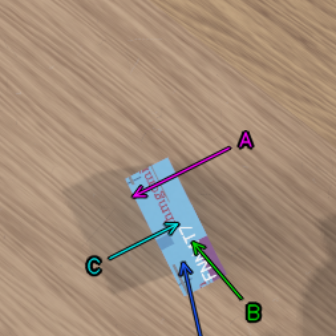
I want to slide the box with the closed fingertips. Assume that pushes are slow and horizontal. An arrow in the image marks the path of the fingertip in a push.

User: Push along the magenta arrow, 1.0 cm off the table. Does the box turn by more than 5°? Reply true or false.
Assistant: true
